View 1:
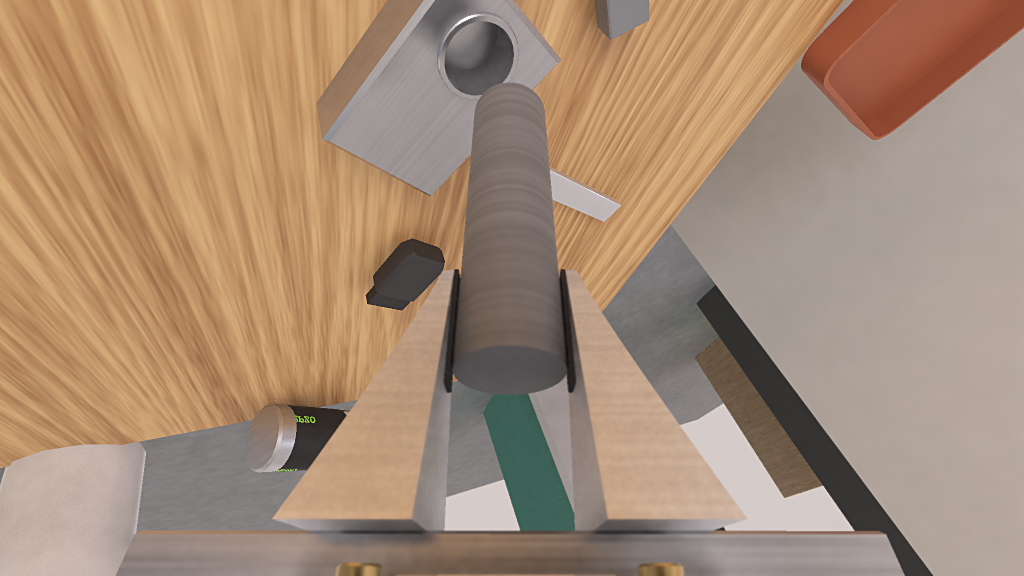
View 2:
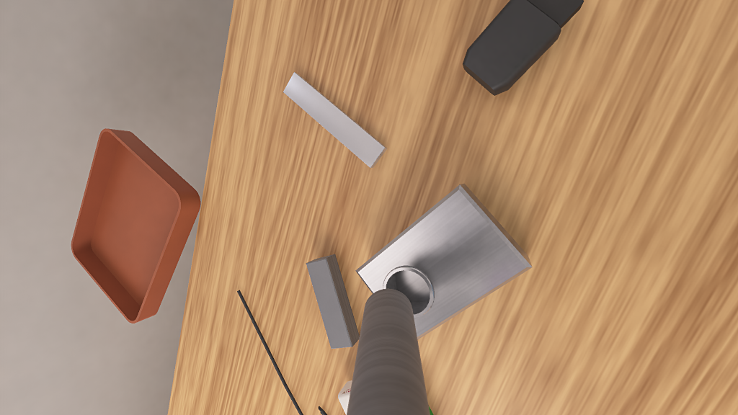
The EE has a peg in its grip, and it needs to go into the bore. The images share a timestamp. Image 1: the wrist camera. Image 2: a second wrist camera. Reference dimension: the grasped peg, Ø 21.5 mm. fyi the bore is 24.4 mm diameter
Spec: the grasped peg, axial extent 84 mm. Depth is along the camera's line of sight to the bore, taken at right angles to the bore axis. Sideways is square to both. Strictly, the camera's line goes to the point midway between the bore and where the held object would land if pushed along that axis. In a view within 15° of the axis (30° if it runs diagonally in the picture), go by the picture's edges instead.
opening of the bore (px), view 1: [479, 60]
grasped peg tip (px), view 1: [509, 117]
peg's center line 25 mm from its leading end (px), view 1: [509, 170]
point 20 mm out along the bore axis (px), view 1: [498, 93]
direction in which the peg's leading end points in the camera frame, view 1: [0.00, -0.81, 0.58]
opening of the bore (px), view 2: [407, 292]
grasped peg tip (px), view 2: [388, 311]
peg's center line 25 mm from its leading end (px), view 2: [388, 344]
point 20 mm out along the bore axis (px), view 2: [395, 307]
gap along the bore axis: 30 mm
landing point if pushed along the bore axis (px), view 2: [406, 288]
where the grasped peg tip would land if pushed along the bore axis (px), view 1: [481, 66]

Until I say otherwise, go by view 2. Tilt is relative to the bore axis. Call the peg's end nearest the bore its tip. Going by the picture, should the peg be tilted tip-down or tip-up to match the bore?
tip-down

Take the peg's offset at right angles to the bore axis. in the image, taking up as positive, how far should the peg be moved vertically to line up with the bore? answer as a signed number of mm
-2 mm

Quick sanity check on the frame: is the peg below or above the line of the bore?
Above

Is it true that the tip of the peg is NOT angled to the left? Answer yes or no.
no
